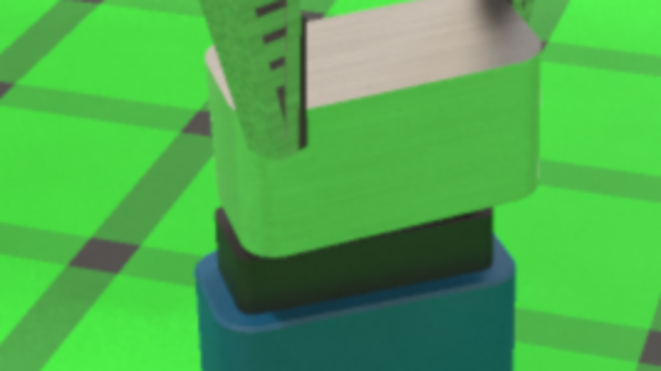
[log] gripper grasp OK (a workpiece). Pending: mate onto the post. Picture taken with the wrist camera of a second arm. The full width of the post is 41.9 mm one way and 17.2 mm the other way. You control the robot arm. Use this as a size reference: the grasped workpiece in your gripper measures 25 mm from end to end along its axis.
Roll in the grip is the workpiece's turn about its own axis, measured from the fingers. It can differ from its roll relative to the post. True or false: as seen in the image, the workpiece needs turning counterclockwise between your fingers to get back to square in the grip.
True
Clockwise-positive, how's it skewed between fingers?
+31°
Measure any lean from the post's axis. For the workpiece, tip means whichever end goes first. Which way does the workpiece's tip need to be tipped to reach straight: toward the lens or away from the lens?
Toward the lens, by 5°.
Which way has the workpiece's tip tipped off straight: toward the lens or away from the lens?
Away from the lens, by 5°.
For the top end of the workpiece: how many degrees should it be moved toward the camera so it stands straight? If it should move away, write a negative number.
-5°
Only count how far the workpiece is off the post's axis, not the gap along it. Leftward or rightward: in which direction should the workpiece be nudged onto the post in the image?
Leftward
